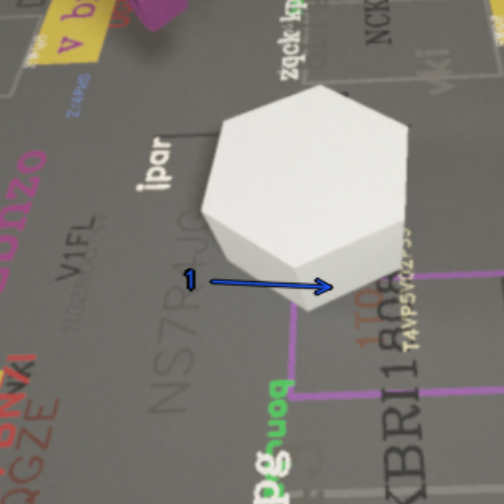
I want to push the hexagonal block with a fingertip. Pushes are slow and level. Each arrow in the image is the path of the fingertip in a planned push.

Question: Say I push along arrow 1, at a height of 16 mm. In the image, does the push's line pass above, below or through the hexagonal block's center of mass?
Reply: Below it

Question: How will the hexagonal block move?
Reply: It slides, and turns counterclockwise by about 20° (seen from above).
